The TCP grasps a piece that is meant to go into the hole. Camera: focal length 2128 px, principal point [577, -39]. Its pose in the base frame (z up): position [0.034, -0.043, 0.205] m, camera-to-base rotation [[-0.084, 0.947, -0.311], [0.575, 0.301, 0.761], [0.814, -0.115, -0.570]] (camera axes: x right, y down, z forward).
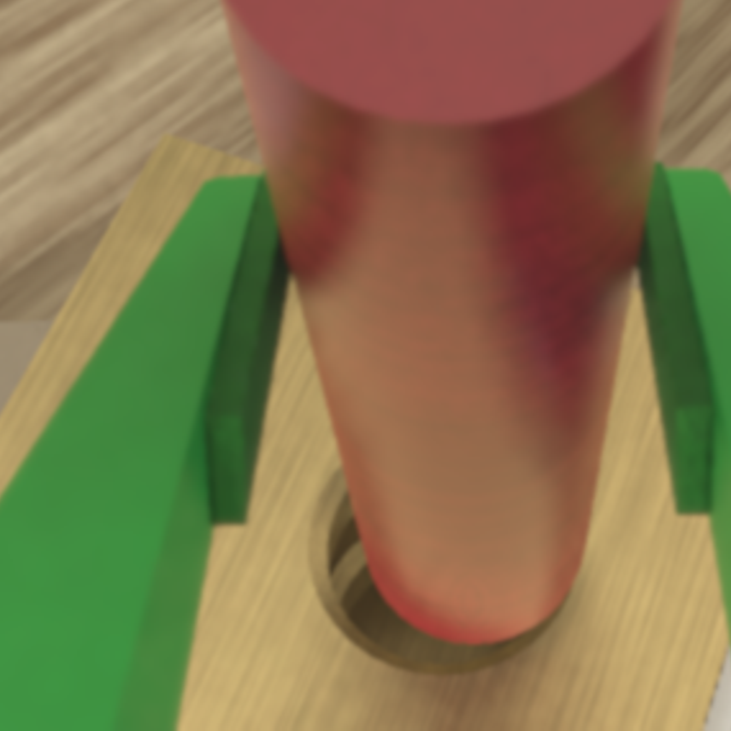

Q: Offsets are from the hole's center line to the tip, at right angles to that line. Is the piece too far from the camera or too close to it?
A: Too close to the camera, by 1 mm.
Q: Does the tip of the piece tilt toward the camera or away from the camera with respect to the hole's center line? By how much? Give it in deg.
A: Away, 12.1°
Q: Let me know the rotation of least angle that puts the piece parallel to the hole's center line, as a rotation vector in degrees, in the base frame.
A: [0, -7, -10]
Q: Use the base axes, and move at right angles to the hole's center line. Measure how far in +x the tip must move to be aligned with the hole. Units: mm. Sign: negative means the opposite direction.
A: 0
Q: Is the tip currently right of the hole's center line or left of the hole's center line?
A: Right
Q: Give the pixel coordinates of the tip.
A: [475, 527]
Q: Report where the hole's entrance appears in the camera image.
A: [444, 541]
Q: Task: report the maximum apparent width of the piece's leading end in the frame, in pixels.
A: 227 px
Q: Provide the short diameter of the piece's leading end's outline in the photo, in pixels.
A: 222 px
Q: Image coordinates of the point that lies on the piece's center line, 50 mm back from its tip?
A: [467, 321]
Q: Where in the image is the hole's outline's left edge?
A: [326, 538]
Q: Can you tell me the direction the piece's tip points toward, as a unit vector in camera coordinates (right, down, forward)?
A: [-0.03, 0.46, 0.89]
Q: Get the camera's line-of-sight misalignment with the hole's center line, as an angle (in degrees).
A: 24.0°
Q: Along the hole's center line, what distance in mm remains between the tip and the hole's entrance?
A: 4 mm
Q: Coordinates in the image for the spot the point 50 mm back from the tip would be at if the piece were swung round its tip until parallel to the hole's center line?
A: [493, 147]
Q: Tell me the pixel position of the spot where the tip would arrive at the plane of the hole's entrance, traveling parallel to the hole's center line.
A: [474, 550]
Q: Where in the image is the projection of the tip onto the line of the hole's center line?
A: [445, 518]
